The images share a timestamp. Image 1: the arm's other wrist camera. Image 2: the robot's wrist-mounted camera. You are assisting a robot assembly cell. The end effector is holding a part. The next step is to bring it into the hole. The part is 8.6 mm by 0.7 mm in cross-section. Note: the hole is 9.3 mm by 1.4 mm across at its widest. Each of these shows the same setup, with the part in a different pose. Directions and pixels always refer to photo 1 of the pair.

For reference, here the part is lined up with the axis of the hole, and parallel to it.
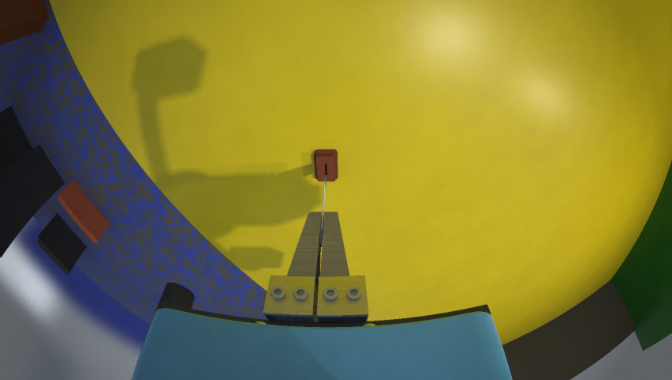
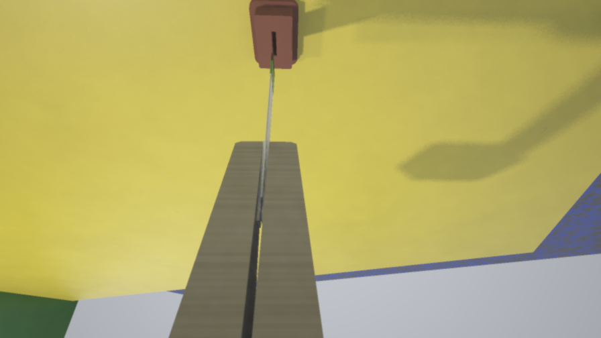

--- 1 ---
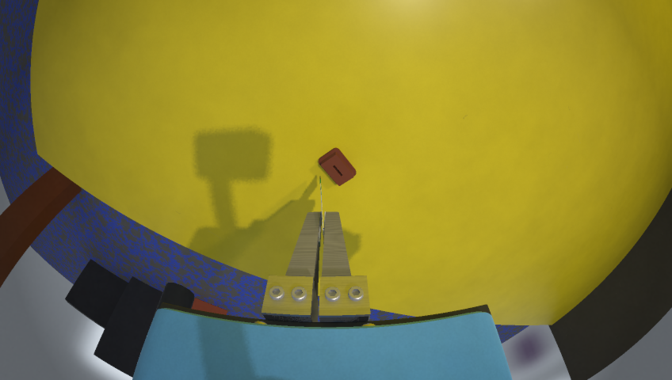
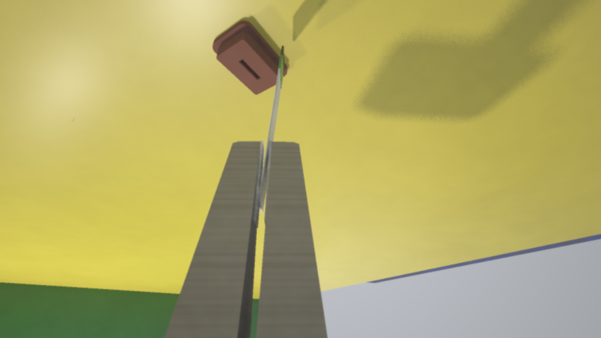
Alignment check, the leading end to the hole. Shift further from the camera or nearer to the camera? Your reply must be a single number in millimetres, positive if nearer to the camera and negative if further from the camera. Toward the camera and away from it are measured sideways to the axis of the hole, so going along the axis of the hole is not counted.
+8
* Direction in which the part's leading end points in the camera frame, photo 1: [-0.08, -0.51, 0.86]

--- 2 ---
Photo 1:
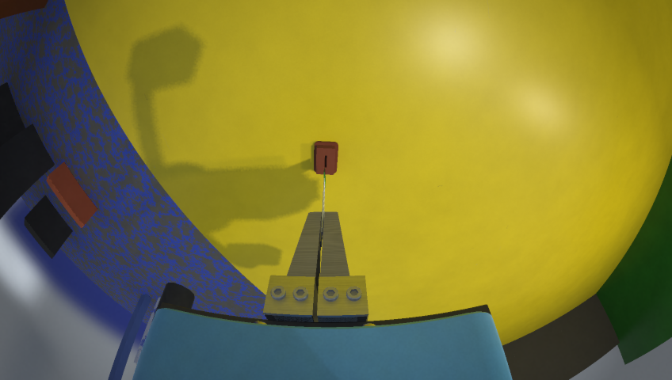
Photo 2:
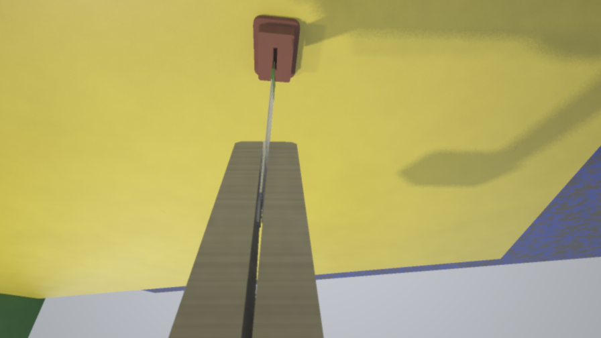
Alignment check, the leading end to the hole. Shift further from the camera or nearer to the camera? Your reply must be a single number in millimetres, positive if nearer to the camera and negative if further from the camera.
+3
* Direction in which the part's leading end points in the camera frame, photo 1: [-0.01, -0.66, 0.75]
